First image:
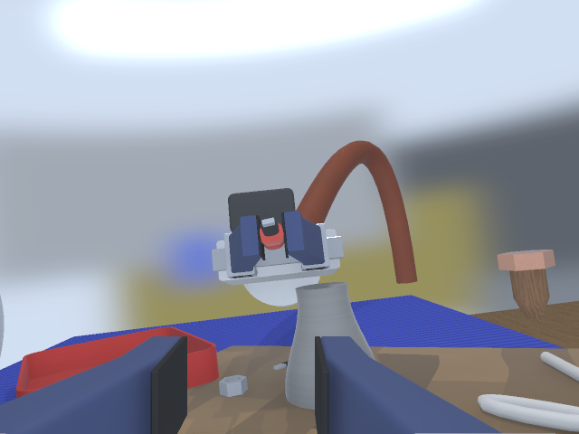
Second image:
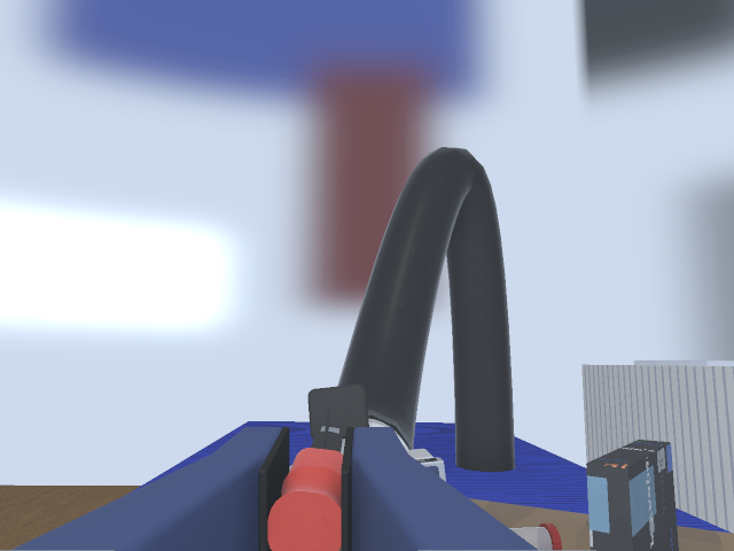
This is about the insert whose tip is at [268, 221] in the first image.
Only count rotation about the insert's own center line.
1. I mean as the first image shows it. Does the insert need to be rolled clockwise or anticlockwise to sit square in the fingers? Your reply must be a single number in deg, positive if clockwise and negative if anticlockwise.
6.8

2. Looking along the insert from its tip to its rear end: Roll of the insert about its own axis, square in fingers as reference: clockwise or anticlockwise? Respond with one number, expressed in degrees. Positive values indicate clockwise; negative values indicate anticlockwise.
-6.8

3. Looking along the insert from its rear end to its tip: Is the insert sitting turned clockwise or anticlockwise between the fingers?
Clockwise
